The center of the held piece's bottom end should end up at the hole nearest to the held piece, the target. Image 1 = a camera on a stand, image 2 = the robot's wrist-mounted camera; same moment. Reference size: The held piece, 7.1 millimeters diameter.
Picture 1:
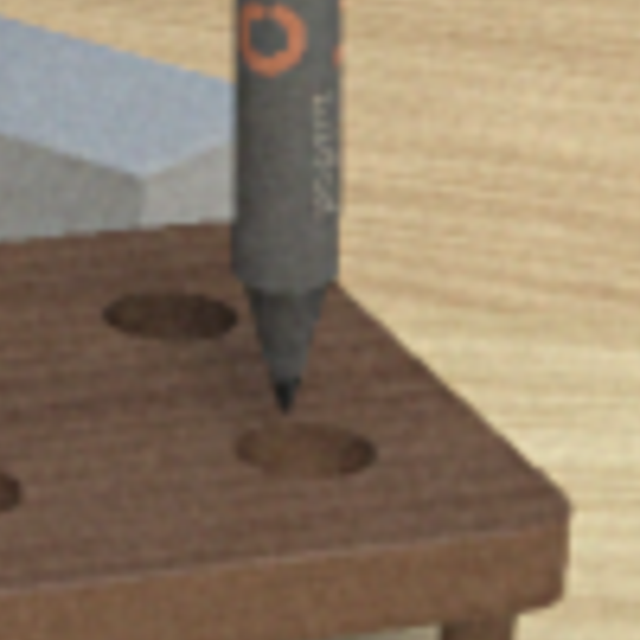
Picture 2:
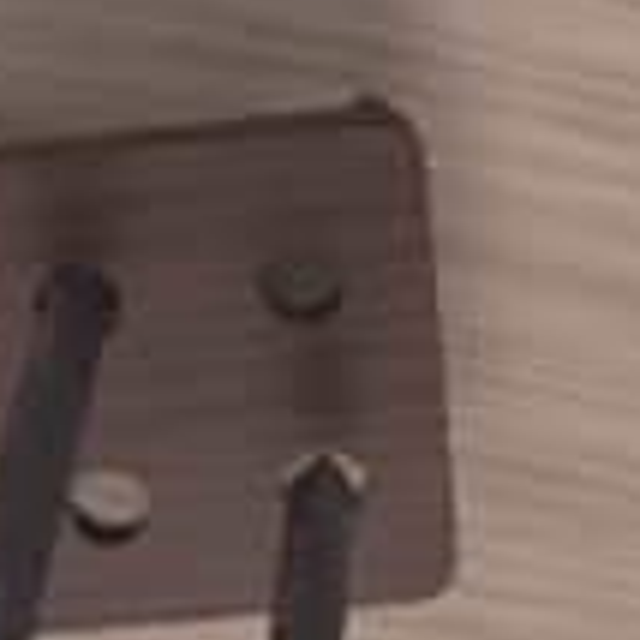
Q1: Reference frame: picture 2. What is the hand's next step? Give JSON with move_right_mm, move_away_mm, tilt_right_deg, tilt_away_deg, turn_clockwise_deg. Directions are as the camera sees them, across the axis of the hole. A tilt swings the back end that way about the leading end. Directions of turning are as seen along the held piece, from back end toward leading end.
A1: {"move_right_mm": 0.1, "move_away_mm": 4.5, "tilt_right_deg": 3, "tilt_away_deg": 0, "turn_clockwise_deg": 0}
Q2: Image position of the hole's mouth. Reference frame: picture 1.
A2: (305, 450)
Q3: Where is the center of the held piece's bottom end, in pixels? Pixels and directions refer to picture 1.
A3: (284, 410)
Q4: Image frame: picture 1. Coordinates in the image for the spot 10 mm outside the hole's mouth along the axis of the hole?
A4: (313, 307)
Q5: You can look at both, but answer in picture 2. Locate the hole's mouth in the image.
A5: (325, 489)
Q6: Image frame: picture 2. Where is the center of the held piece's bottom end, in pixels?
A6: (324, 456)
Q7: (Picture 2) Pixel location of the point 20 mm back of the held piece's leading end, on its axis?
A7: (316, 536)
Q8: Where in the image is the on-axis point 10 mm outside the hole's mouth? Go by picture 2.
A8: (325, 528)
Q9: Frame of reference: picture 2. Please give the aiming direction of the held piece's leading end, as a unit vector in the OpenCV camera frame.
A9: [0.09, -0.40, 0.91]
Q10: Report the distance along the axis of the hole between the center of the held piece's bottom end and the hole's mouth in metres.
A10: 0.0010 m
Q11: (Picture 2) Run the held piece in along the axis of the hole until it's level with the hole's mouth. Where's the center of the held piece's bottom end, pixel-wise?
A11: (324, 452)
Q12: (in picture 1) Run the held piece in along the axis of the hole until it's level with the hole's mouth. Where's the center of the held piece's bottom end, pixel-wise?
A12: (284, 424)
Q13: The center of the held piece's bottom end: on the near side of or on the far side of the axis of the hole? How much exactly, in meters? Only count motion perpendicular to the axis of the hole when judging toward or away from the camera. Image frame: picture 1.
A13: 0.0042 m to the far side
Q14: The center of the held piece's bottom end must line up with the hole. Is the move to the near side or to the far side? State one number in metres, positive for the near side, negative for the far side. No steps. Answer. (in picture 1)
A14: 0.0042
